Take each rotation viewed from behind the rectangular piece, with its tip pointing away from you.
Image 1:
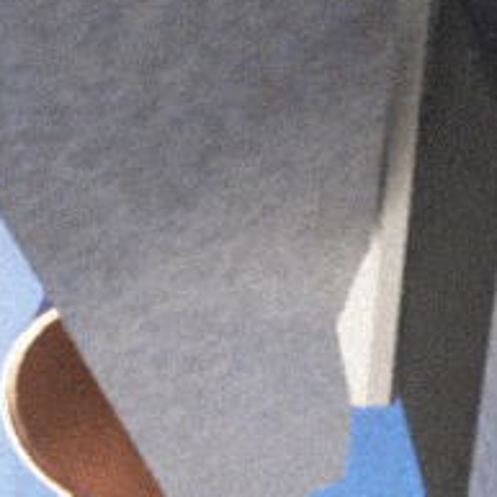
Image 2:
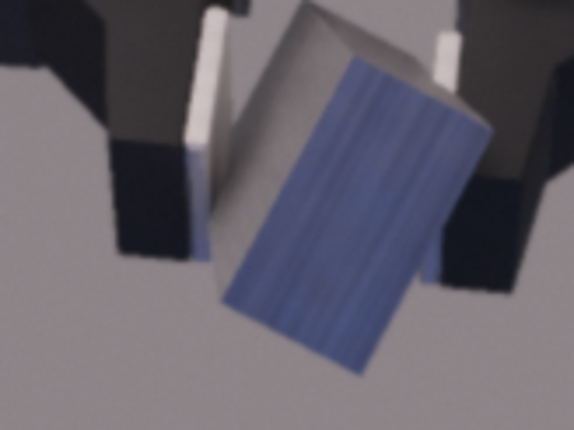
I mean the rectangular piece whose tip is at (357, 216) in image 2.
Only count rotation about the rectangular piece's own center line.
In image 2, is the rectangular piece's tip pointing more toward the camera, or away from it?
toward

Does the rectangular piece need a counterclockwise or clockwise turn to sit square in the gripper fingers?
clockwise
